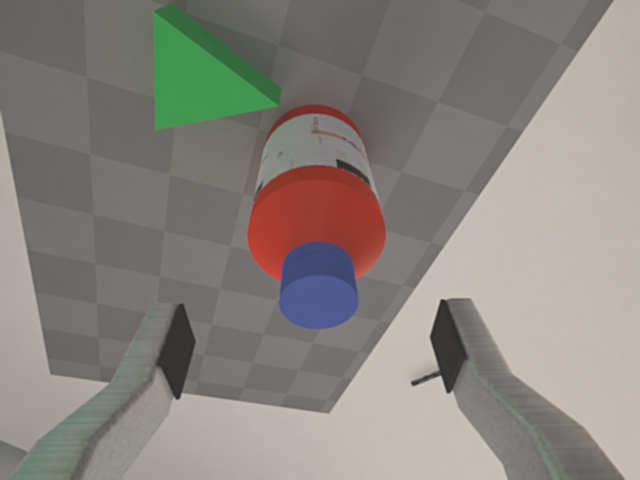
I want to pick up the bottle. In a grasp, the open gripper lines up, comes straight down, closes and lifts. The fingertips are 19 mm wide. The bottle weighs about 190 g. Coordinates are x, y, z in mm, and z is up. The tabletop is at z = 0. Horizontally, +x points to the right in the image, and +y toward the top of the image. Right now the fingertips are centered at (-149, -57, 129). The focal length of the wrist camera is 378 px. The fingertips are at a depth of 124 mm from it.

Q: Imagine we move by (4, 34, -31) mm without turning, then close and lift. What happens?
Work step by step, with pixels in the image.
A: Open fingertips: (202, 182) and (439, 179)
Their height above the table: 98 mm
Way in: clear.
Between the pads: nothing. They close 11 mm to the side of it.
Answer: The fingers miss it, and close on air.

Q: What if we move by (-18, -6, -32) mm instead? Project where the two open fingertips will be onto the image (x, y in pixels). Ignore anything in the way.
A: (168, 269) and (366, 266)

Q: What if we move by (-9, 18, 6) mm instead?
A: (141, 300) and (421, 295)
